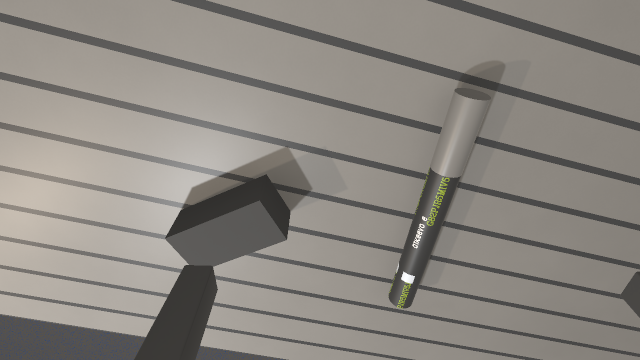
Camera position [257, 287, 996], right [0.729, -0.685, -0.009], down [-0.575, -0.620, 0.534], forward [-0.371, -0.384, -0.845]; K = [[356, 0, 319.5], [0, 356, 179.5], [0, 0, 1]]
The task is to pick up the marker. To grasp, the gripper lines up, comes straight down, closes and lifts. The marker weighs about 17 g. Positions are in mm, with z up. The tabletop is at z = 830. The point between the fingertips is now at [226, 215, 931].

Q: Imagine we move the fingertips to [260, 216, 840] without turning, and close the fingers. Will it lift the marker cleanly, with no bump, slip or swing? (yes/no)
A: no

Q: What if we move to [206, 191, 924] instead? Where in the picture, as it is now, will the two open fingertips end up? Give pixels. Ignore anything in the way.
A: [243, 329] and [574, 334]

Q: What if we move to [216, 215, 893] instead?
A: [223, 214] and [522, 217]
